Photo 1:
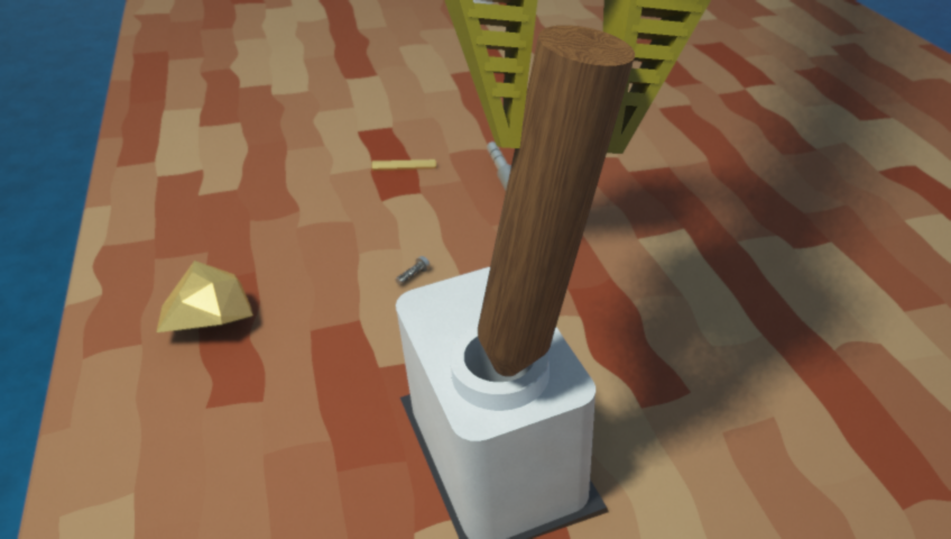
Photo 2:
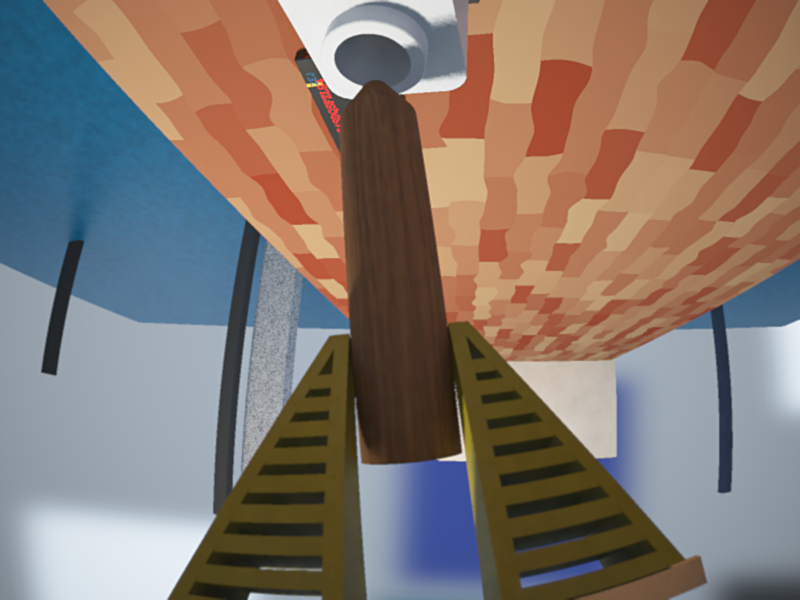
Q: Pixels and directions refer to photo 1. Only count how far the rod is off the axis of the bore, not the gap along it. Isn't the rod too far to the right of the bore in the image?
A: Yes
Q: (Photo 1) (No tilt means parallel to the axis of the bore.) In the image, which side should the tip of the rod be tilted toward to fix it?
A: Right
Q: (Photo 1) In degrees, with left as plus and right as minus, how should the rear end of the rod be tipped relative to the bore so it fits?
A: +12.0°
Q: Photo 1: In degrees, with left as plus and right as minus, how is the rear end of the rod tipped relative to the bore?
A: -12.0°
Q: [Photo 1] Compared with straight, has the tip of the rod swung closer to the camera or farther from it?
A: closer
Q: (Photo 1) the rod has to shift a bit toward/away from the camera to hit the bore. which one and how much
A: away, 8.1 mm
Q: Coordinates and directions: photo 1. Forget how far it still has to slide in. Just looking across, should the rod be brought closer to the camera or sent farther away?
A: farther away
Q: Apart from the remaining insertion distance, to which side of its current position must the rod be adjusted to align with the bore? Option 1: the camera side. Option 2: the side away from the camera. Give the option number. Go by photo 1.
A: 2
